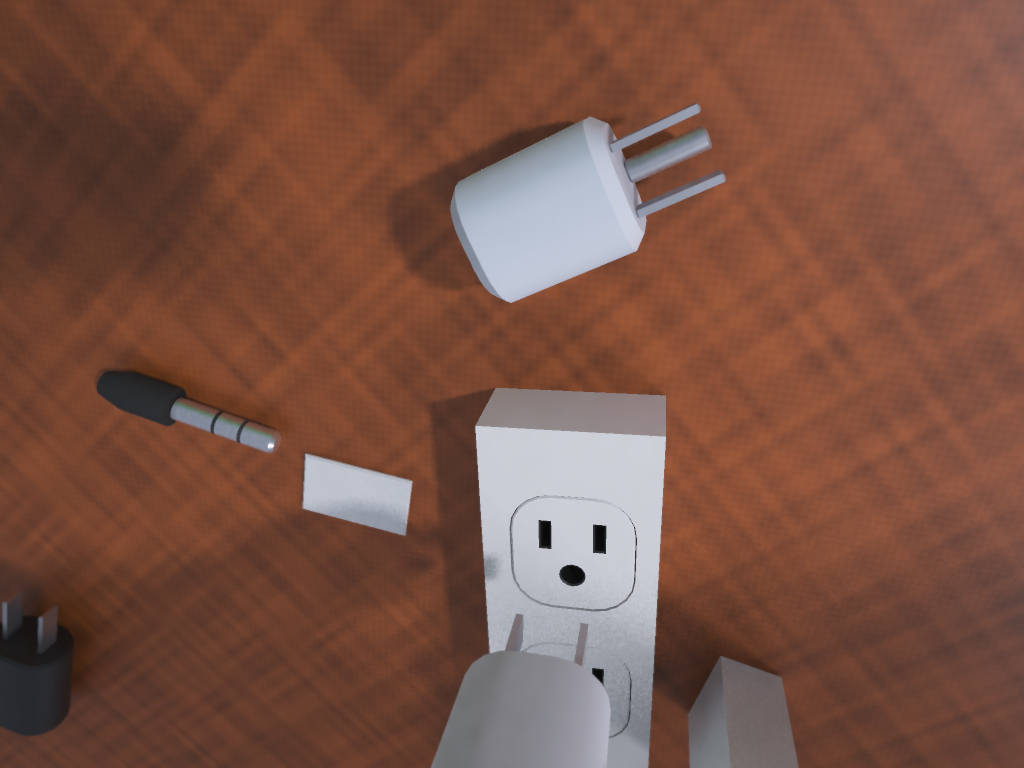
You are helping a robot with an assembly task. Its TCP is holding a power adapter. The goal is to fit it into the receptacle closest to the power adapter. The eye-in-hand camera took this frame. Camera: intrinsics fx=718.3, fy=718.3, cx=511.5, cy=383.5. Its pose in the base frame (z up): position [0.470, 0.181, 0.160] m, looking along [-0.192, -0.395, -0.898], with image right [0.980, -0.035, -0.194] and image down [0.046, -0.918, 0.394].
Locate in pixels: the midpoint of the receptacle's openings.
(572, 555)
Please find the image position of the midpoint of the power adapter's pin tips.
(550, 651)
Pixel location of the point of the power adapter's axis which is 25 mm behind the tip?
(528, 753)
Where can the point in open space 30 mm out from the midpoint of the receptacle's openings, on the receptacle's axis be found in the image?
(554, 647)
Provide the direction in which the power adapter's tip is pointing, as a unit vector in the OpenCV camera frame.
[0.20, -0.34, 0.92]
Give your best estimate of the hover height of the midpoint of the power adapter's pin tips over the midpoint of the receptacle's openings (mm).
30 mm
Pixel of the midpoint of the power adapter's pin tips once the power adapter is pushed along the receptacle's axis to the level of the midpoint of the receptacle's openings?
(569, 560)
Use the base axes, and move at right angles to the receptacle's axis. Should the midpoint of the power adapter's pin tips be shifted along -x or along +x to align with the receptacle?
+x
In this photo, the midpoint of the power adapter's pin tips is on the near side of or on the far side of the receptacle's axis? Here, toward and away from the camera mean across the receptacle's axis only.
far side
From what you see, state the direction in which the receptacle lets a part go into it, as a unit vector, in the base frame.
[0.00, 0.00, -1.00]
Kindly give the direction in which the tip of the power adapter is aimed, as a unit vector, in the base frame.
[0.00, -0.06, -1.00]
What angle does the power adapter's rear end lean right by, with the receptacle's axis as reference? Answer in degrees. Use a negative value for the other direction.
-1
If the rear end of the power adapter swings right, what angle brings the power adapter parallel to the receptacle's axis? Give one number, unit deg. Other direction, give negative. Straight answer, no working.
1
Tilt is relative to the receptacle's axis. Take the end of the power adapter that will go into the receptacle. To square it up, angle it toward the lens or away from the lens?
Toward the lens
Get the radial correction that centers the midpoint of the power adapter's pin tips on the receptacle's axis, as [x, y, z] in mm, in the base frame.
[0.7, 1.5, 0.0]
